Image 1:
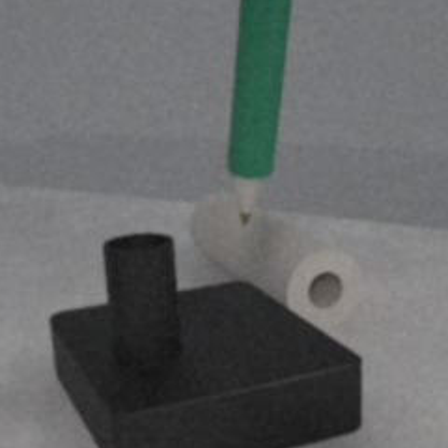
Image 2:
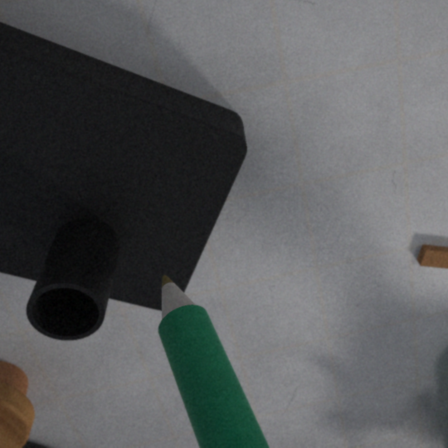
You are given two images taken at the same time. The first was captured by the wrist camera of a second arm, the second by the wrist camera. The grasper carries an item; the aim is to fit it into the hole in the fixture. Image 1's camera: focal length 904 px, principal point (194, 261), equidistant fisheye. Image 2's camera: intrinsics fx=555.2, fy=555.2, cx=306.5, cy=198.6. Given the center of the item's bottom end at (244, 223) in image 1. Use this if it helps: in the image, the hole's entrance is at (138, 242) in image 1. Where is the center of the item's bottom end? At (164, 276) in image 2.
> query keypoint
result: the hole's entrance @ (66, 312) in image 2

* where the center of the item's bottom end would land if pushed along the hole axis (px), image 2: (165, 263)
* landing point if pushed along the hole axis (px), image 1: (245, 245)
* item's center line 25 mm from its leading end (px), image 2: (190, 340)
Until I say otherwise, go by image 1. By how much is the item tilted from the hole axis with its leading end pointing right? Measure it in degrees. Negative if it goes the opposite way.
-6
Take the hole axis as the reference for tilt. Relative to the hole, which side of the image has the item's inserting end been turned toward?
Left
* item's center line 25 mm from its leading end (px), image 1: (251, 149)
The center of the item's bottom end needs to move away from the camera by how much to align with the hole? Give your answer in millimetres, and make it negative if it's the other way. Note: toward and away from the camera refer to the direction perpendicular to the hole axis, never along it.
12.1
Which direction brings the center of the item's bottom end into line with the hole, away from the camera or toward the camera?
away
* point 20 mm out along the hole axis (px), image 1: (133, 179)
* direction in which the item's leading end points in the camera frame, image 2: [-0.45, -0.56, 0.70]
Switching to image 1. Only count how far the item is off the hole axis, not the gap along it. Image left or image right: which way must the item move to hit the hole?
Image left
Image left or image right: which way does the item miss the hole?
Image right
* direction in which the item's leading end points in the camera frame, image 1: [-0.05, 0.82, 0.57]
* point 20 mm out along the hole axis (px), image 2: (50, 360)
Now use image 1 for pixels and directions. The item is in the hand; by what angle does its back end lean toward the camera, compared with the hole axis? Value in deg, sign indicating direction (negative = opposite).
18
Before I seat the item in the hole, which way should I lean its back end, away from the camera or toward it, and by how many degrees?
Away from the camera, by 18 degrees.
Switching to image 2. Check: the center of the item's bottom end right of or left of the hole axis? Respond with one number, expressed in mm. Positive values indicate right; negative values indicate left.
25.3
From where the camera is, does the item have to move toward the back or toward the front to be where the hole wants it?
back
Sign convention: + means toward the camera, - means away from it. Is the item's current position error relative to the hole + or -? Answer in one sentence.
The error is +.
